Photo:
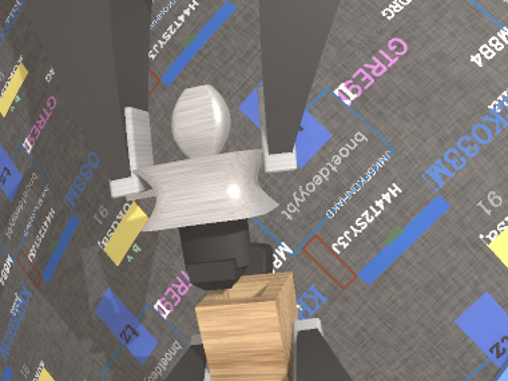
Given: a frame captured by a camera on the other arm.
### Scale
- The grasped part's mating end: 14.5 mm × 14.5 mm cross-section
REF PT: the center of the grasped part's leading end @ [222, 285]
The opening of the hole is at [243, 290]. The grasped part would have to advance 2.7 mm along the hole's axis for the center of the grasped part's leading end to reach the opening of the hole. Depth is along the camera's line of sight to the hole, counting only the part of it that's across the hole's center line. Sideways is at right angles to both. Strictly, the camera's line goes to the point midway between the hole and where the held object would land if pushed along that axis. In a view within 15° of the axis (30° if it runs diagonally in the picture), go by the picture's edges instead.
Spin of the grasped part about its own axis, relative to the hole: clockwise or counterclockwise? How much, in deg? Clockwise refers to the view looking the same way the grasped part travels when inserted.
0°

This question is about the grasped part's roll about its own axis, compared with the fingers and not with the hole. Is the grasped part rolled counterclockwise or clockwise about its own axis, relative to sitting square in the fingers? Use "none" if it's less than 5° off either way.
clockwise

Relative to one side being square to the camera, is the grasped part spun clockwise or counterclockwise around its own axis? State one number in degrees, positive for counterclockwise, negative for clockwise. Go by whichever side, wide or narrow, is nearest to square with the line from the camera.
-21

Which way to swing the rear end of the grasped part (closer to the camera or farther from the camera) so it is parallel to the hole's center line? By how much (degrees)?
0°

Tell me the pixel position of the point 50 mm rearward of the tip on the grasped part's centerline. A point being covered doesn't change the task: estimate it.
[200, 117]

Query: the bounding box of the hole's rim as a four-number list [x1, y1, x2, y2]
[213, 281, 271, 300]

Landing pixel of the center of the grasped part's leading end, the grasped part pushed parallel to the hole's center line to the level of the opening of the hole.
[223, 293]

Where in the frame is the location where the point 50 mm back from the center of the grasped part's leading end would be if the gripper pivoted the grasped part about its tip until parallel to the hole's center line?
[200, 117]
